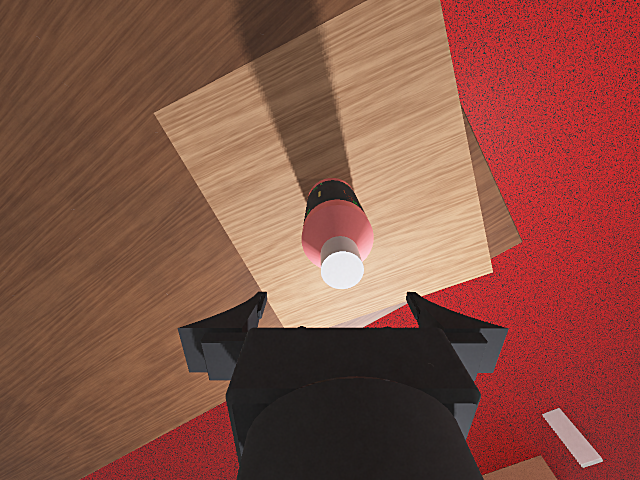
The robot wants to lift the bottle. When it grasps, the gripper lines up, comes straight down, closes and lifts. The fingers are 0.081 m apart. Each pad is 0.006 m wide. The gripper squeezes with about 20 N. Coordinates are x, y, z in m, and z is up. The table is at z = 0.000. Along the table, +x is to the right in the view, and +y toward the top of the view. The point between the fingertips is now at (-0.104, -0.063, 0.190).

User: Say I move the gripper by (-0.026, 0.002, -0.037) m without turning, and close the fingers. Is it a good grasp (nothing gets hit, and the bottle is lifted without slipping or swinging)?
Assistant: No.
